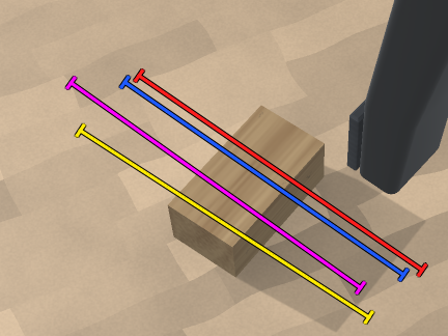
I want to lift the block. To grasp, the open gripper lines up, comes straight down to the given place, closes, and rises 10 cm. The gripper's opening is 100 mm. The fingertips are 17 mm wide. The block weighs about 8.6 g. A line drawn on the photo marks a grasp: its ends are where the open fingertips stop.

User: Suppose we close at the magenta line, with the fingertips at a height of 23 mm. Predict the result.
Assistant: The fingers miss it, and close on air.
